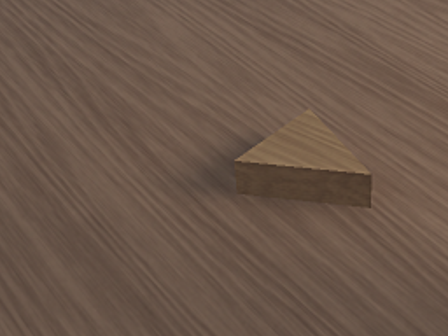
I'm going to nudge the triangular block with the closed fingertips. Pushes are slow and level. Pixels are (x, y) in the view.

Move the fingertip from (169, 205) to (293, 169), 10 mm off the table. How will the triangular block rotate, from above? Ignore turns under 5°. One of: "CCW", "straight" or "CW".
CW
